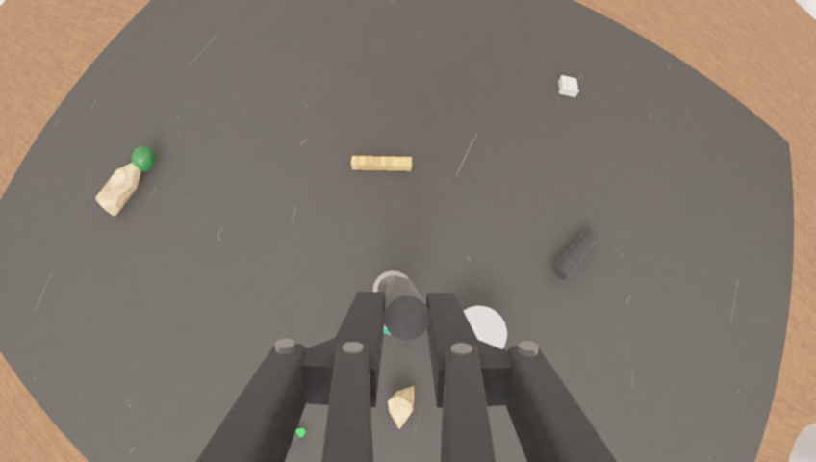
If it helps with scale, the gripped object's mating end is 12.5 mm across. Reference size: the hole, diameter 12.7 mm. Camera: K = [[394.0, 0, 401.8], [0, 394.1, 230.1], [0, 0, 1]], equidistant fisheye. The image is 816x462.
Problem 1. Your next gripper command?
Tilt the gripped object's rear end 20° toward the top of the picture, pivoting on its tip. Shift the gripped object 3.0 mm to the left and 0.8 mm toward the top of the picture. Then push it straight in.
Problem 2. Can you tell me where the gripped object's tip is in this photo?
(400, 291)
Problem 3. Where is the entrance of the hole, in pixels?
(392, 290)
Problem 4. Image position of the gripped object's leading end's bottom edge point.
(400, 304)
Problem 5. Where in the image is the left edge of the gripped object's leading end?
(386, 290)
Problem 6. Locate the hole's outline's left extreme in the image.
(377, 290)
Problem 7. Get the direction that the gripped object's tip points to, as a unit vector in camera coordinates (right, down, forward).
[-0.05, -0.03, 1.00]
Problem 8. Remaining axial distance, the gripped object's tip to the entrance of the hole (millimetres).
Unclear when looking along the axis: probably 0 to 15 mm. A side view would help.
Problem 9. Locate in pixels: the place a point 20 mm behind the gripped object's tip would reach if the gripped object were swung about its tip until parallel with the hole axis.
(401, 281)
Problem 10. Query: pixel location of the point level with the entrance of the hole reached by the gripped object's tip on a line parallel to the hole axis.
(400, 292)
